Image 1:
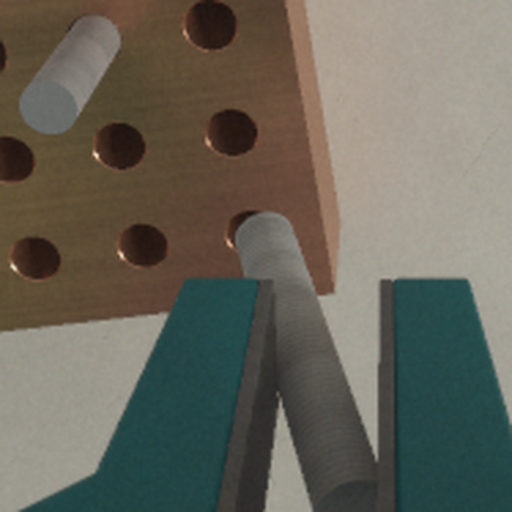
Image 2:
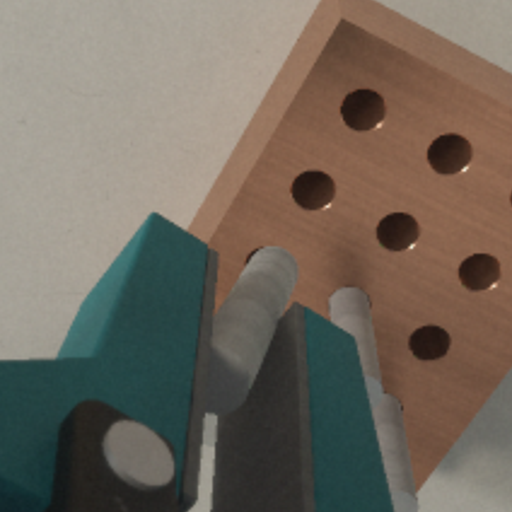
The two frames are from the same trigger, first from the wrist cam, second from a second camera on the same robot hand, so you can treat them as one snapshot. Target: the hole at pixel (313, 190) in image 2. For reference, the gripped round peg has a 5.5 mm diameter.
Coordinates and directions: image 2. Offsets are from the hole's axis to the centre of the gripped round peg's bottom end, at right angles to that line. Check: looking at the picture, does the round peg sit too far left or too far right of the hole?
Too far left
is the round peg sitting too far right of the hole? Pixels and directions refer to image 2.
no
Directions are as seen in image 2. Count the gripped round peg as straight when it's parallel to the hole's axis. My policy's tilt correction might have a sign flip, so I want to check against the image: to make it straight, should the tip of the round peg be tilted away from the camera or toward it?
The tip should be tilted toward the camera.
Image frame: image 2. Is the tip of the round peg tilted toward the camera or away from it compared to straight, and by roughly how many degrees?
Away from the camera, 16°
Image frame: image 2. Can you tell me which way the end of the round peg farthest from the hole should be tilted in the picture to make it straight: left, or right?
Right
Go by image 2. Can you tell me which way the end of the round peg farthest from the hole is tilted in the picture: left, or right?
Left
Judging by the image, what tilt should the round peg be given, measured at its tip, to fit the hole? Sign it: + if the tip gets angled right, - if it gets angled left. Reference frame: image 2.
-7°
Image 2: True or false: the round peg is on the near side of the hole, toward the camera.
True
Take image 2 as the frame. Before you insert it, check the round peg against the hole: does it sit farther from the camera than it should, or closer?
Closer
